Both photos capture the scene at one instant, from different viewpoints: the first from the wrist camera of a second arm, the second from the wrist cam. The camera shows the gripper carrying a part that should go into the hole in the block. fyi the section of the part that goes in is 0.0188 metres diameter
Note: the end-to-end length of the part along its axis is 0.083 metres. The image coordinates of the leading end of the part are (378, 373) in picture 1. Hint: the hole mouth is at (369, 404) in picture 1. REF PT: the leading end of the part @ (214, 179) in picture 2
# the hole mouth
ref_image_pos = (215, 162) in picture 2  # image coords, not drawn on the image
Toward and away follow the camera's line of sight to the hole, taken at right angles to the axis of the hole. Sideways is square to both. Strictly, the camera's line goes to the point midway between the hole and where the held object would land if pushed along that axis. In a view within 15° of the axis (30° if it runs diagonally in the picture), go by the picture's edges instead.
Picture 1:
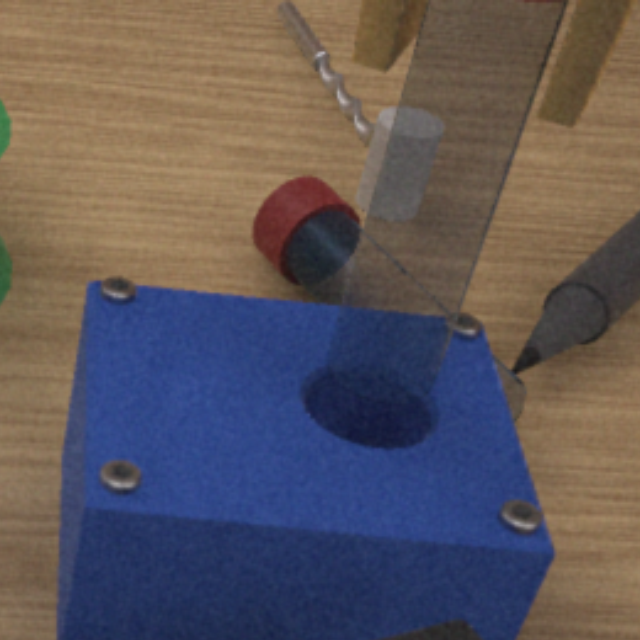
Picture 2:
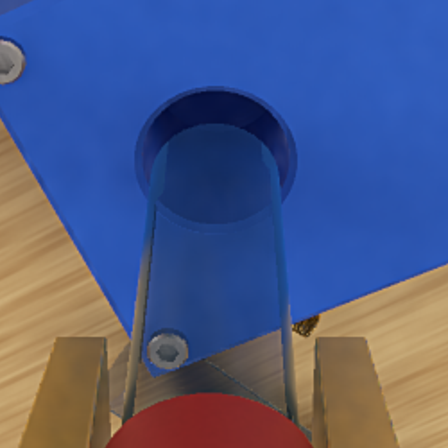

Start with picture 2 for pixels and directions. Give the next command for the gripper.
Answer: It's lined up and straight, so slide it straight in.
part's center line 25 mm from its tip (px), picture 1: (419, 246)
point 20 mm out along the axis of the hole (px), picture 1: (400, 307)
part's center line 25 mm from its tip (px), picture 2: (213, 264)
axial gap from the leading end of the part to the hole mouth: 6.8 mm
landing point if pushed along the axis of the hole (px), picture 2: (215, 159)
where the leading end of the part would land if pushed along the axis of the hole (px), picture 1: (368, 405)
